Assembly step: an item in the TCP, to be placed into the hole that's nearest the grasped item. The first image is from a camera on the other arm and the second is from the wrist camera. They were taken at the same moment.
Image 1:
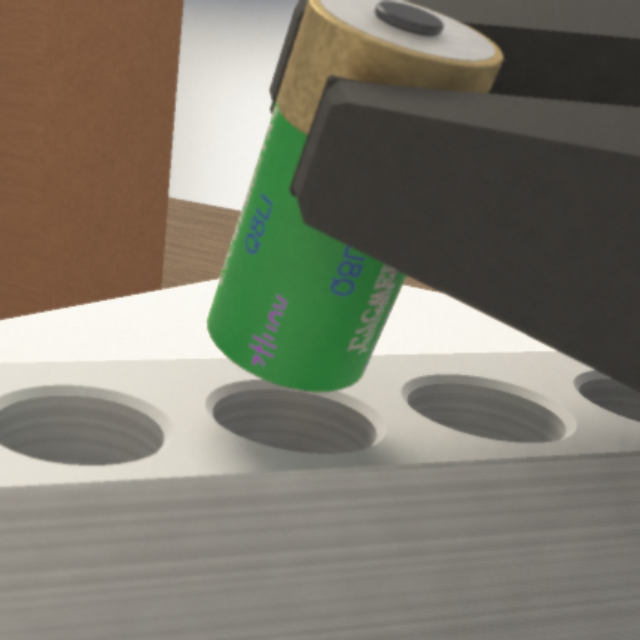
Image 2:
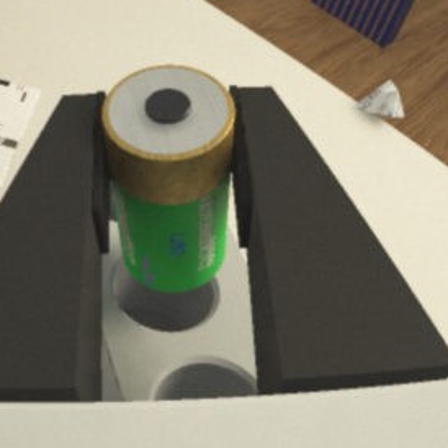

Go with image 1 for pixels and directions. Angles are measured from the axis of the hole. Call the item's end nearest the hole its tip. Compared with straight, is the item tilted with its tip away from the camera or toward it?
It's tilted with its tip away from the camera.
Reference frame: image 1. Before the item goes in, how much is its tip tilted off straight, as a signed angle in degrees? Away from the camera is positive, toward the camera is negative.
+11°
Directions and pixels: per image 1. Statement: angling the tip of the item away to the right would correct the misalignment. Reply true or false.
true
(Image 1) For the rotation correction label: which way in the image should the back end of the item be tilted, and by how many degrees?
Left, 10°
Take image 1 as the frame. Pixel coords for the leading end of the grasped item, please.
(285, 343)
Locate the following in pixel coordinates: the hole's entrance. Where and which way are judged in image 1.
(295, 413)
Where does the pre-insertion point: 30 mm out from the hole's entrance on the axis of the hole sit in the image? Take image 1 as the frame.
(326, 230)
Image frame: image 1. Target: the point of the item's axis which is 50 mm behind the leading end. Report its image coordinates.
(407, 23)
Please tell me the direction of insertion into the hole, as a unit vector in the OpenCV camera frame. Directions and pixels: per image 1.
[-0.09, 0.90, 0.43]
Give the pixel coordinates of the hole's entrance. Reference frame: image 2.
(165, 286)
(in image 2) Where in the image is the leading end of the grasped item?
(173, 247)
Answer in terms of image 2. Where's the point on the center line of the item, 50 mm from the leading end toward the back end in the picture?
(168, 108)
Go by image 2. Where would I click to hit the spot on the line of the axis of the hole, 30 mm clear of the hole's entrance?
(189, 207)
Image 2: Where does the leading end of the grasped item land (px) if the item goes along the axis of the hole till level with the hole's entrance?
(165, 276)
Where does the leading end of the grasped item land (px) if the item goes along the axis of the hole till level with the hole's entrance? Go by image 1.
(274, 411)
